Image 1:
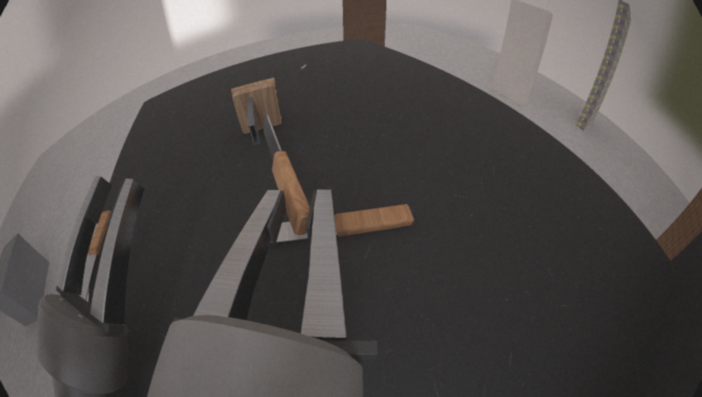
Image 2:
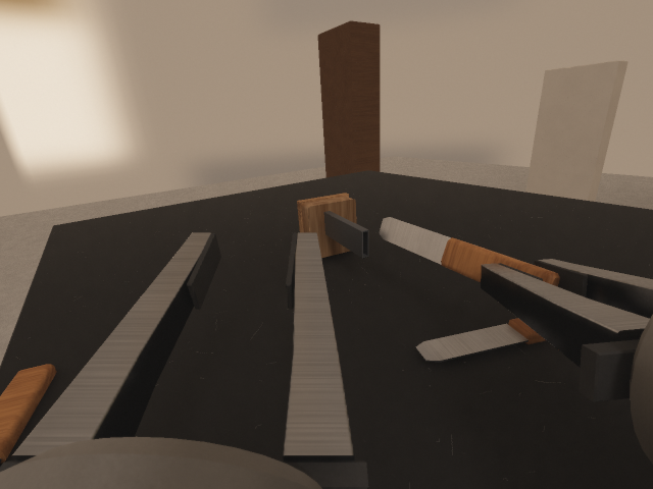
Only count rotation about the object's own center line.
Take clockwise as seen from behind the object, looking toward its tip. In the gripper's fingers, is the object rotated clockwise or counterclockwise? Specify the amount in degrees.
Clockwise, 20 degrees
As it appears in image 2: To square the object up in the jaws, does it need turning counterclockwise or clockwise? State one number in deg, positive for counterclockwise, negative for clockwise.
20
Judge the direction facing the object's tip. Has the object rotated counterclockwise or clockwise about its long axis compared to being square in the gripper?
Counterclockwise
